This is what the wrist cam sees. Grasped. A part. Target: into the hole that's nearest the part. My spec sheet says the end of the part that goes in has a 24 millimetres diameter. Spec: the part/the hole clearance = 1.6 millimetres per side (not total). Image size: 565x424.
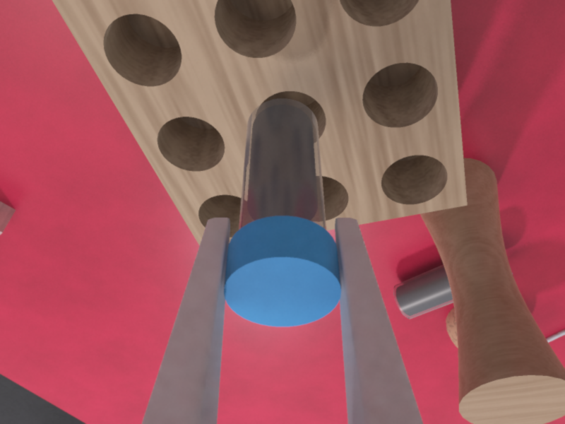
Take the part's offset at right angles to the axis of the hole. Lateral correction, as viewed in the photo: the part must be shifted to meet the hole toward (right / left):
Right
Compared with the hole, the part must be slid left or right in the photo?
Right
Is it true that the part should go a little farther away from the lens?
Yes
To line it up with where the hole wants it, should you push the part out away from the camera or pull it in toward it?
Push out
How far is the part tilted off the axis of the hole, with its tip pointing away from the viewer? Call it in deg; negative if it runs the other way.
-1.2
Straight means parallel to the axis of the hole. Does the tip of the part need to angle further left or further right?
Further right
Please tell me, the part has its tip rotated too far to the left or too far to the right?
Too far to the left.
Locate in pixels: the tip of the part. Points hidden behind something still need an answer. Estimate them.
[282, 127]
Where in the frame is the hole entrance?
[290, 122]
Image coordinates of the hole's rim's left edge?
[255, 120]
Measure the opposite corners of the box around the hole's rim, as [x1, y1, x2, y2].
[255, 91, 325, 150]
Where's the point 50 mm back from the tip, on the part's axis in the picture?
[282, 235]
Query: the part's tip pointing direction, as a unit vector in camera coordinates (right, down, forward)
[0.00, -0.71, 0.71]
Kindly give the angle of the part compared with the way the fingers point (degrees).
0.0°
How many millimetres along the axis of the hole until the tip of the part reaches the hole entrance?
20.3 mm
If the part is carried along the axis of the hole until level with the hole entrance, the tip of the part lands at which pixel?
[284, 95]
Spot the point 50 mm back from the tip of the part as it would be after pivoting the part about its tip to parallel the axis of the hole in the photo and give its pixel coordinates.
[275, 233]
